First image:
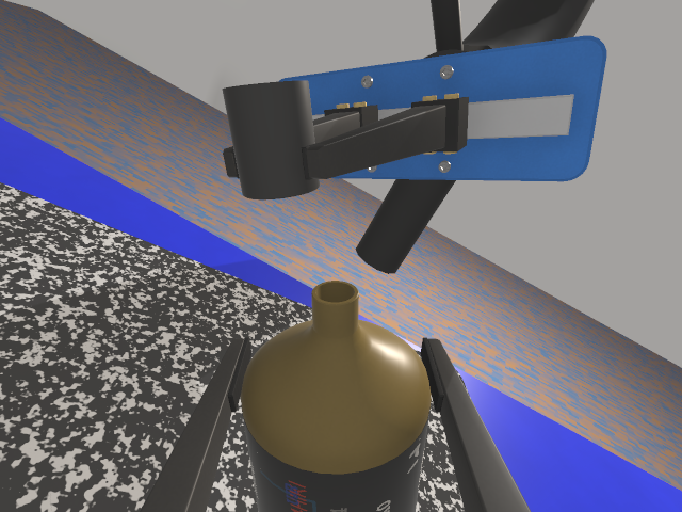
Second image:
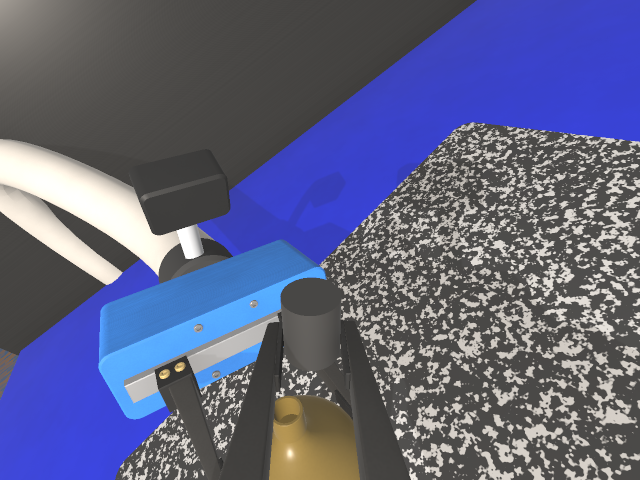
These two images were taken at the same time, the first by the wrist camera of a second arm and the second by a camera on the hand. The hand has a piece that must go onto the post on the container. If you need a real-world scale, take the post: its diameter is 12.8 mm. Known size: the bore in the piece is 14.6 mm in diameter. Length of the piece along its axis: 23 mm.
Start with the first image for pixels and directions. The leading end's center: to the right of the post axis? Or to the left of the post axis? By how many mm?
12.6 mm left
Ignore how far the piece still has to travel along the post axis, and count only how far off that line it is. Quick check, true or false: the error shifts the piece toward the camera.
False
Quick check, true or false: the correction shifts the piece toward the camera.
True
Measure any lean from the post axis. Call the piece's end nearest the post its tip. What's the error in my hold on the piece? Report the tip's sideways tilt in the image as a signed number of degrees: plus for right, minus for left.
5°
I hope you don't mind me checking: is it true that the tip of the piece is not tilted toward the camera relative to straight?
No
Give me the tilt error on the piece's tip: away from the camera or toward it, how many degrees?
Toward the camera, 4°
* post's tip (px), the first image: (335, 291)
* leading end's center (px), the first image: (281, 190)
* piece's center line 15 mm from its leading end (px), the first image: (271, 125)
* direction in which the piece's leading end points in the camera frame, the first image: [0.09, 0.92, 0.39]
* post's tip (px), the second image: (286, 410)
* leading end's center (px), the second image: (312, 349)
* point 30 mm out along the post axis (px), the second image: (272, 353)
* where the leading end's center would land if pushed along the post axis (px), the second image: (320, 399)
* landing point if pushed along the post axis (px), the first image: (288, 285)
